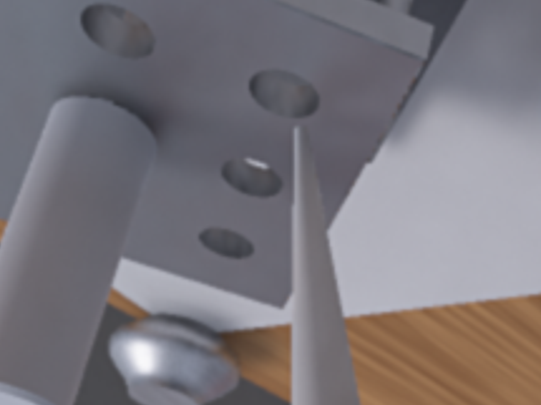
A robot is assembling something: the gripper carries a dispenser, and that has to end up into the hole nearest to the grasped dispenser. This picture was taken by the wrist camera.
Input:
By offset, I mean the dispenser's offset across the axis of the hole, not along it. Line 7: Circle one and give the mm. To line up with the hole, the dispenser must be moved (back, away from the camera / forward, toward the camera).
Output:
Forward, toward the camera, 3.7 mm
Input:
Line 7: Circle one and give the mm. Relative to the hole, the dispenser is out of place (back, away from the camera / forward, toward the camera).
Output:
Back, away from the camera, 3.7 mm
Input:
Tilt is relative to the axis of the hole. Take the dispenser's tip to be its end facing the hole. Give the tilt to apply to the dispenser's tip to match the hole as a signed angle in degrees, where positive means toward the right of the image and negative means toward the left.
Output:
+15.3°
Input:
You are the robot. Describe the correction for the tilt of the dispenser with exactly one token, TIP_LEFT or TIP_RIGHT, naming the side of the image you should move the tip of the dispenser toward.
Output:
TIP_RIGHT
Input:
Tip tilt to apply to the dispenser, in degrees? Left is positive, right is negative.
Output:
-15.3°
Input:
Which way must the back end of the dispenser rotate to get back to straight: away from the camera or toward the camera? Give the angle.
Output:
Away from the camera, 7.9°
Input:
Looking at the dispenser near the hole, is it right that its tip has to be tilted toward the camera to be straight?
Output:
Yes
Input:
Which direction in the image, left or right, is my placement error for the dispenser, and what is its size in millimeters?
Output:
Right, 3.9 mm
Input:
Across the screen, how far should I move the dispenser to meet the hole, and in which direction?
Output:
3.9 mm to the left
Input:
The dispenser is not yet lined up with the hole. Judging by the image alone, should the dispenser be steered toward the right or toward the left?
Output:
Toward the left
